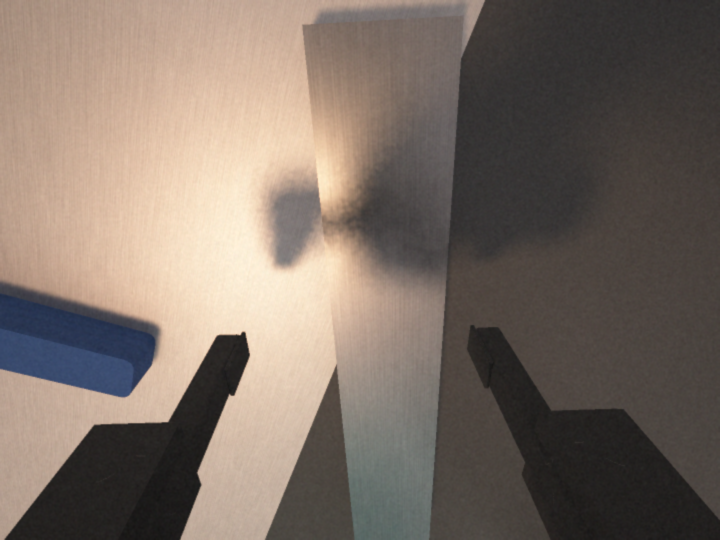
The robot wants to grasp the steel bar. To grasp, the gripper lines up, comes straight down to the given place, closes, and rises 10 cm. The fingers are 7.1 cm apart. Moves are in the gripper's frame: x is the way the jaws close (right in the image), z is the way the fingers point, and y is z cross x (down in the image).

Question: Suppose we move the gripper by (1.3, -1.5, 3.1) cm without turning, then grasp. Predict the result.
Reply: It swings in the fingers, since they grip too far from its center of mass.

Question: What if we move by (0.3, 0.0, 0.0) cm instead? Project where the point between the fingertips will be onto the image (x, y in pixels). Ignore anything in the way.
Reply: (369, 339)

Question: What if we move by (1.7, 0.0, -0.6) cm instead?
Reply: (413, 350)

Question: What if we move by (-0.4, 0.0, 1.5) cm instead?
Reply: (347, 315)

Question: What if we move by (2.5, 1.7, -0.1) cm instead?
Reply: (432, 380)

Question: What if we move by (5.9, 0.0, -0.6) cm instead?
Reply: (549, 347)

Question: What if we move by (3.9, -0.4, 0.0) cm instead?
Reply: (481, 326)
